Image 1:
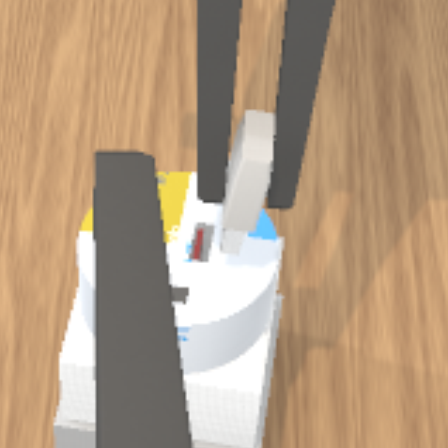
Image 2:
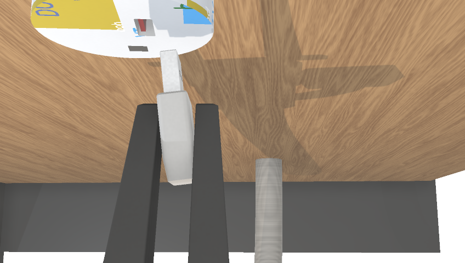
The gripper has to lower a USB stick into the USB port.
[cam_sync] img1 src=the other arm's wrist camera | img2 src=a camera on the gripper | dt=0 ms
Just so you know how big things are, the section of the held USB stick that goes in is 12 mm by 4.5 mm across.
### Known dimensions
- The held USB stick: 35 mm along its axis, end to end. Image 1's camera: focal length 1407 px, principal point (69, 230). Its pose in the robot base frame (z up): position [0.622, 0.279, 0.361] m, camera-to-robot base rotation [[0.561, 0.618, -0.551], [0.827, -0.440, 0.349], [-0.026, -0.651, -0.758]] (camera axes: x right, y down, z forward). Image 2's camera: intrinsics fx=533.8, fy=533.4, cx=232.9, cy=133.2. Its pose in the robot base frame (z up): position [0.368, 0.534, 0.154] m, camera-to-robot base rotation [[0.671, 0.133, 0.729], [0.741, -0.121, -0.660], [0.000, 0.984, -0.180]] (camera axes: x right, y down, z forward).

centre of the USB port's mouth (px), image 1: (201, 242)
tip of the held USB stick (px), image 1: (230, 235)
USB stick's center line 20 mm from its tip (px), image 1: (246, 179)
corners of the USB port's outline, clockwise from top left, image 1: (195, 221), (215, 224), (208, 262), (188, 259)
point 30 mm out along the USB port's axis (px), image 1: (207, 156)
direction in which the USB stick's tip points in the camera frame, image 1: [-0.09, 0.63, 0.77]
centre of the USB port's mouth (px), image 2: (145, 27)
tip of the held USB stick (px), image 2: (170, 56)
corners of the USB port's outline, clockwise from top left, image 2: (133, 18), (152, 19), (155, 36), (138, 35)
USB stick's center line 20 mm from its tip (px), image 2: (177, 127)
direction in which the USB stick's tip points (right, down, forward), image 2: [-0.12, -0.98, 0.17]
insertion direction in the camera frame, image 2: [0.00, -0.98, 0.18]
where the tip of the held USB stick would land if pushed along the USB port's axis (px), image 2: (171, 32)
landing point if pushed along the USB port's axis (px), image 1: (228, 254)

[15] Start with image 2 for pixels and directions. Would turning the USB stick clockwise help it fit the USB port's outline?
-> Yes.

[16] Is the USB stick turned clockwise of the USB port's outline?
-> No.

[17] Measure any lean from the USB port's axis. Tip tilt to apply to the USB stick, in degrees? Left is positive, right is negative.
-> -7°

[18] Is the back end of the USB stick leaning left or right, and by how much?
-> Right, 7°

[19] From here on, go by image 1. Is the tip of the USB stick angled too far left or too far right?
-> Too far left

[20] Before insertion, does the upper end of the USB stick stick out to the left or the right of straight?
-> right
